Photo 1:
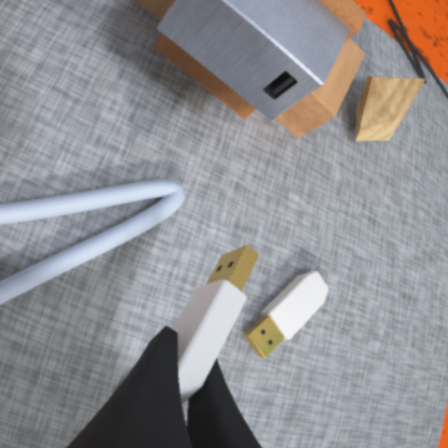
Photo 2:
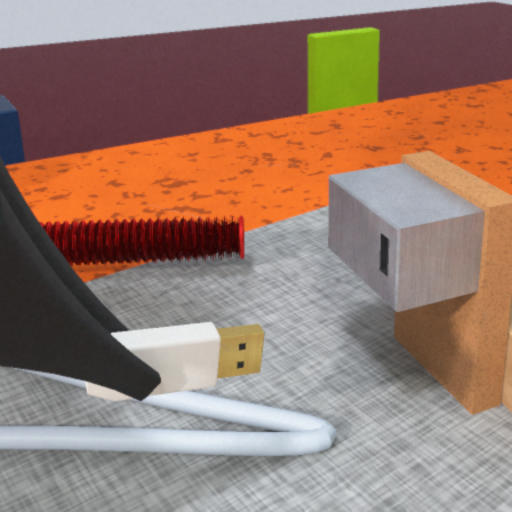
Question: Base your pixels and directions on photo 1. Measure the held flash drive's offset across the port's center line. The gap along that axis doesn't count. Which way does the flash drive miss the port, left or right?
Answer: right
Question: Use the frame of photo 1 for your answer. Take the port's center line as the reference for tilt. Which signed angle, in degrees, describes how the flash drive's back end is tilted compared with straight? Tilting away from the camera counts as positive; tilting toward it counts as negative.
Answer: -7°
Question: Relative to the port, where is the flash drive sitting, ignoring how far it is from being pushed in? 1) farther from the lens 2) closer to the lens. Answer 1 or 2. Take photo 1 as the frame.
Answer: 1
